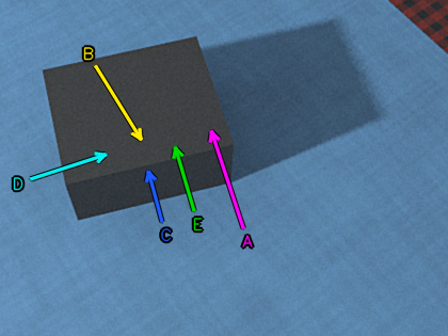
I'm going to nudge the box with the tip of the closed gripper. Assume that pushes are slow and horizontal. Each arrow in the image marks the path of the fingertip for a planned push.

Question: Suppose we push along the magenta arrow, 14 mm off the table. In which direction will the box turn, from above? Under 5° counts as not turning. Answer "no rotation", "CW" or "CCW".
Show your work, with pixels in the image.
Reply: The push goes from (243, 227) to (211, 132).
In the image, it goes mostly up.
The center of mass is at (137, 127). Projected to the push's height, it's at (139, 136).
The push's line passes right of the center of mass.
Pushing up, right of the center of mass, turns it counterclockwise.
Answer: CCW
